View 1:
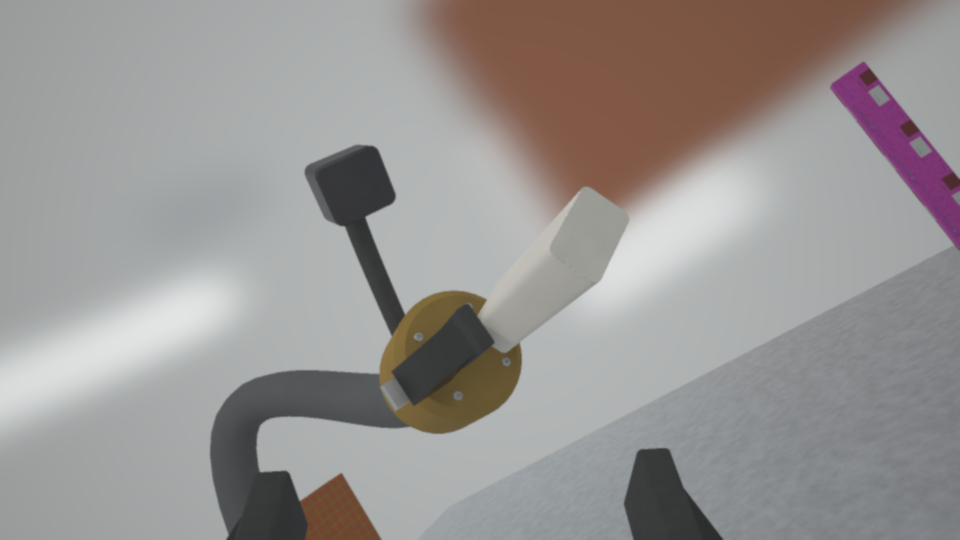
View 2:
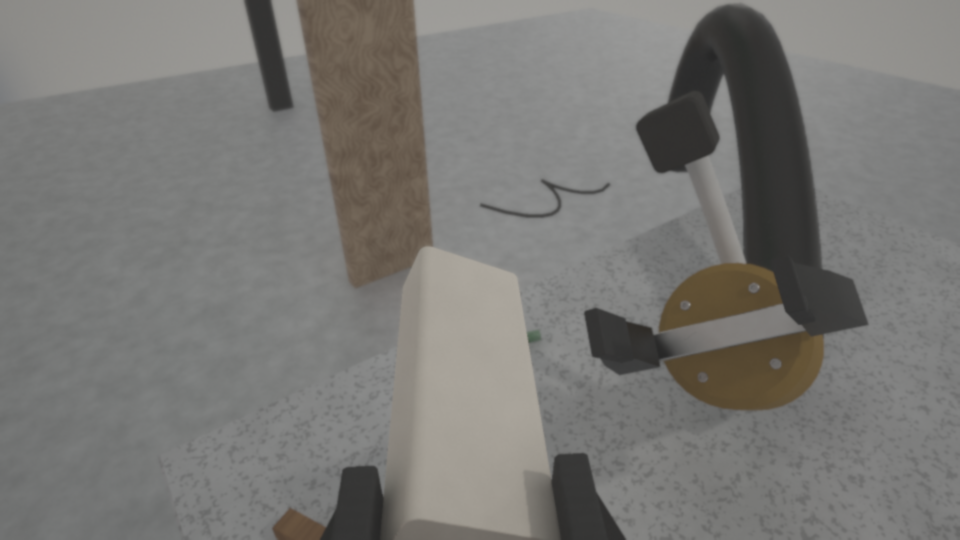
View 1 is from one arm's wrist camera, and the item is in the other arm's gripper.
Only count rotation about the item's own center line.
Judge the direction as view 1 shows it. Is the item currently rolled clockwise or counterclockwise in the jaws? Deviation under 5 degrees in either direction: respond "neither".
Counterclockwise
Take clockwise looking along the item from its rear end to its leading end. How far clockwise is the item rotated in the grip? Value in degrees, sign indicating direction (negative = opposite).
24.2
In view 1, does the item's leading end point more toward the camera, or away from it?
Toward
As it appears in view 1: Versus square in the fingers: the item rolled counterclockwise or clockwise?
Counterclockwise
